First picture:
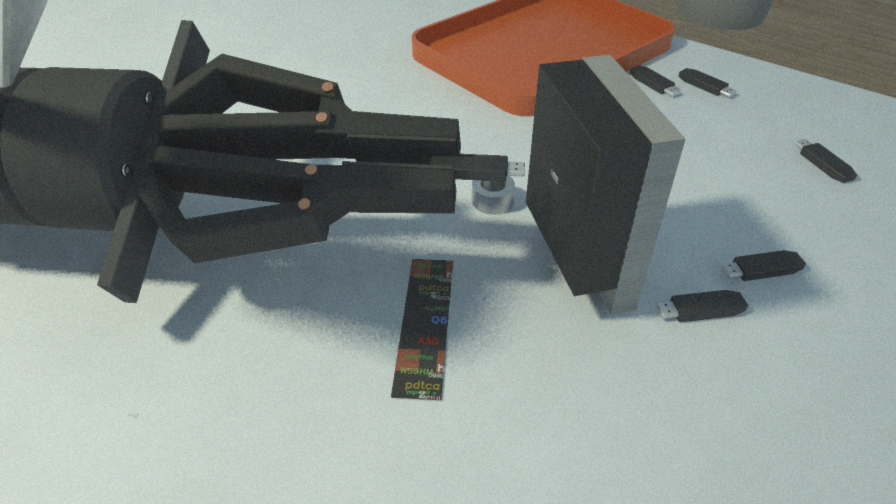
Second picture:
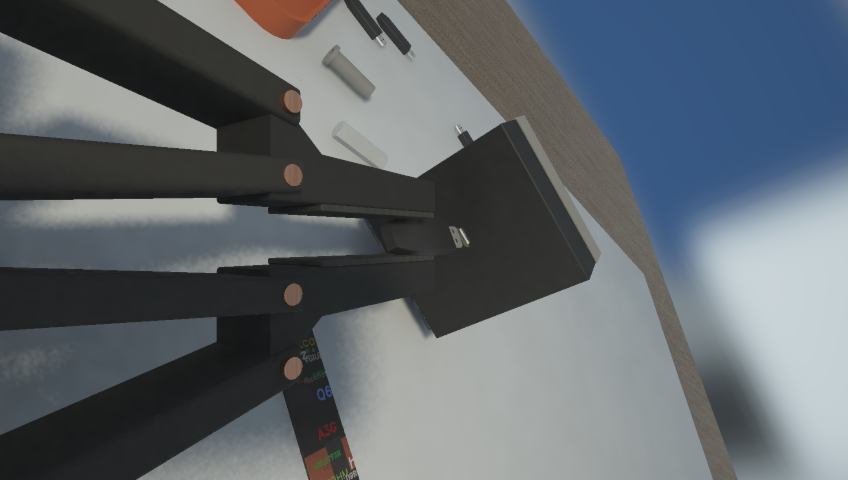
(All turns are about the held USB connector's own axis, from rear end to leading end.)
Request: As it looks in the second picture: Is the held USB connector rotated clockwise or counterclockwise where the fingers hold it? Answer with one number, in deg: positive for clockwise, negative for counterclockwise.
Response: -24
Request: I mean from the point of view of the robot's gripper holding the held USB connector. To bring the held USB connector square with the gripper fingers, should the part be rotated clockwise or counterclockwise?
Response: clockwise
